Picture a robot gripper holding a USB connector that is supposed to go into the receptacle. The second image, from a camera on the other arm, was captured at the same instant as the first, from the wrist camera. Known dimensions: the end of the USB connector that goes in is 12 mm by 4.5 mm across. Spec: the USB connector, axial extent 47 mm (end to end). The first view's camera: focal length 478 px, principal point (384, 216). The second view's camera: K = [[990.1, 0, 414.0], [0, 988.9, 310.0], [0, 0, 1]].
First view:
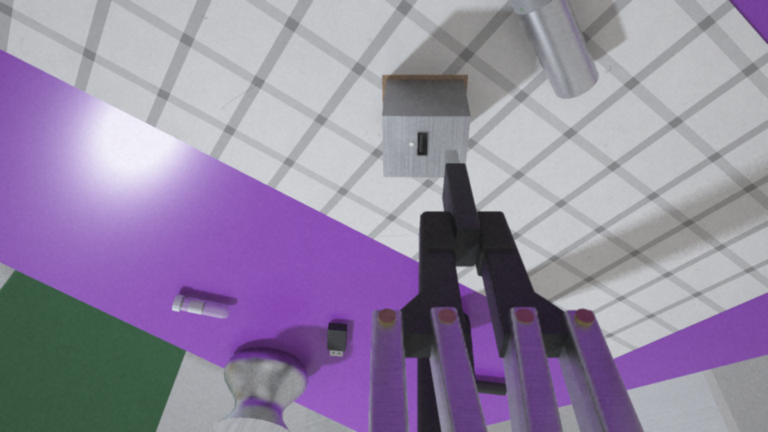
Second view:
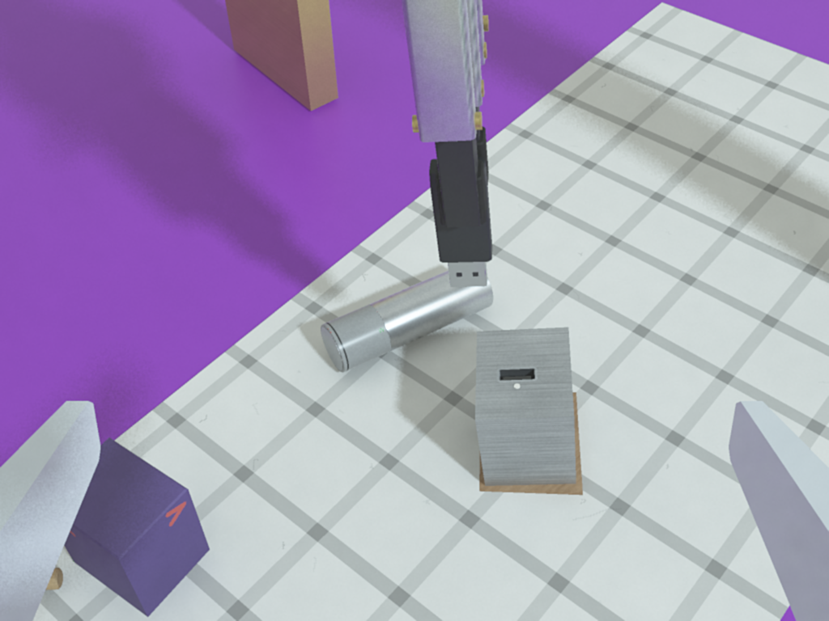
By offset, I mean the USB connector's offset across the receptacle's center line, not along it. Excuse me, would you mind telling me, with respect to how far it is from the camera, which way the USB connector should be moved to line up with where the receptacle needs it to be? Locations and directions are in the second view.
Nearer the camera

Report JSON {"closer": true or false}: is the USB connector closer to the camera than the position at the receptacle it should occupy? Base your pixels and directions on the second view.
{"closer": false}

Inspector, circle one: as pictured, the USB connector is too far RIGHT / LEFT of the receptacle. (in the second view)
Left

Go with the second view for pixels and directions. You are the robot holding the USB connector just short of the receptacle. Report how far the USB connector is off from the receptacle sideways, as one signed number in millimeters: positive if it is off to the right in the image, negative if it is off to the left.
-12 mm

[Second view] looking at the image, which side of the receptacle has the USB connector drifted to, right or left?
left

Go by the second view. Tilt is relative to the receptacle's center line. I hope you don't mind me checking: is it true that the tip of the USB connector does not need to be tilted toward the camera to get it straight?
Yes
